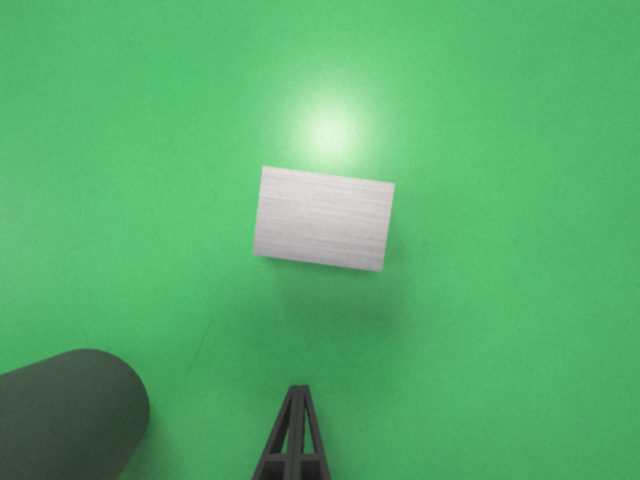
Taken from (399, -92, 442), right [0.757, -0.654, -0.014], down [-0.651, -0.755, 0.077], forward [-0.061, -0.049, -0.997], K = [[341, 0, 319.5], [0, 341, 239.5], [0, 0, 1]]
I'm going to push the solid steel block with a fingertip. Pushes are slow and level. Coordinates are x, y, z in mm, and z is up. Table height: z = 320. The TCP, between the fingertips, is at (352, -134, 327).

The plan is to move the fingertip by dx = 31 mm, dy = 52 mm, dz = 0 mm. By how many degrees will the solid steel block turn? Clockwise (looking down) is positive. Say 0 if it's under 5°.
29
